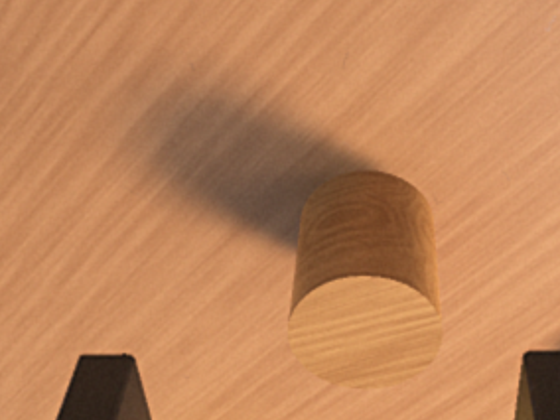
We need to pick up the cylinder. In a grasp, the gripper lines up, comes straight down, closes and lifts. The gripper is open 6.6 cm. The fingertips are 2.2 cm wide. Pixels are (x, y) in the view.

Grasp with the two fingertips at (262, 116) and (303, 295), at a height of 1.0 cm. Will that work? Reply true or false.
false
